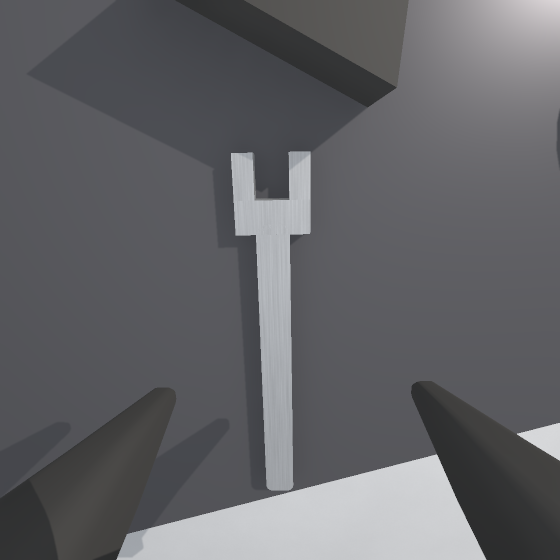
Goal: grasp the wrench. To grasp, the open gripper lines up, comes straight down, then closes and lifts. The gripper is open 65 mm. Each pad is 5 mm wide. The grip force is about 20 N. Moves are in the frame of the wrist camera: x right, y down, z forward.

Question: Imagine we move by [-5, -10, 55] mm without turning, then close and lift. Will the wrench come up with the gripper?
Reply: Yes

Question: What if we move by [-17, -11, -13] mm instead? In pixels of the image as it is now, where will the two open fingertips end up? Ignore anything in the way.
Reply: [90, 369] and [360, 362]

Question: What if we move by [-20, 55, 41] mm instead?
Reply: [154, 503] and [321, 500]
